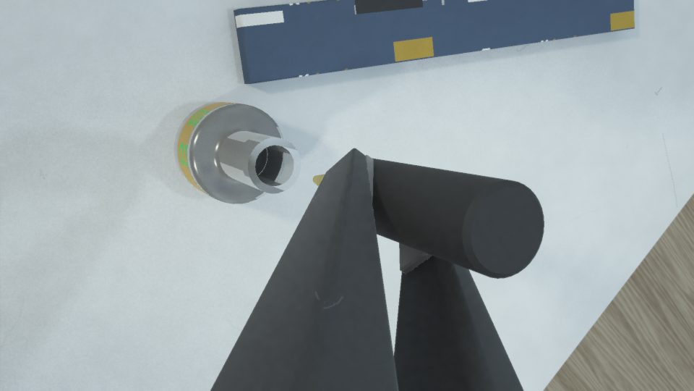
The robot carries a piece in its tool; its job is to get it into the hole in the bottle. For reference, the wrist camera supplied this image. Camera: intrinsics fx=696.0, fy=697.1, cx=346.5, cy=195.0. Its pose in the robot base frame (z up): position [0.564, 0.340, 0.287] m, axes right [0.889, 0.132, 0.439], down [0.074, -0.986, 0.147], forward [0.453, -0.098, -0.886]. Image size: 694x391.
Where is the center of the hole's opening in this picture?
[274, 165]
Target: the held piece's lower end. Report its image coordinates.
[316, 179]
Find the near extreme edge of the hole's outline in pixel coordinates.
[256, 159]
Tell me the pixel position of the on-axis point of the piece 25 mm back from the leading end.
[353, 189]
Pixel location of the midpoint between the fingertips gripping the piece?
[386, 191]
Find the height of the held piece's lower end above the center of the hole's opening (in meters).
0.020 m
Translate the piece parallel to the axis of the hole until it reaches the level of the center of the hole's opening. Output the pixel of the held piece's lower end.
[289, 171]
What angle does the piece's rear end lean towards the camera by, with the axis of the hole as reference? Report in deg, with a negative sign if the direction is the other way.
3
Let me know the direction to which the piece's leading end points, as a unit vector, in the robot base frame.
[0.04, -0.03, -1.00]
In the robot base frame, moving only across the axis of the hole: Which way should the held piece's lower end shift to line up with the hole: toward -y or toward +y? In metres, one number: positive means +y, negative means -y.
0.001
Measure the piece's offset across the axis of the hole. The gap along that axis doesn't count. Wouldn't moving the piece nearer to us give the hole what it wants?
Yes
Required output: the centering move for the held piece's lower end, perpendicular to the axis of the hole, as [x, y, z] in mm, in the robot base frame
[-5.0, 1.1, 0.0]
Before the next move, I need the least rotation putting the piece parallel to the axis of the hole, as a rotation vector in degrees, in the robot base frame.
[2, 2, 0]
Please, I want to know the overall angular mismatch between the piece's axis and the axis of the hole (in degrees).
3°
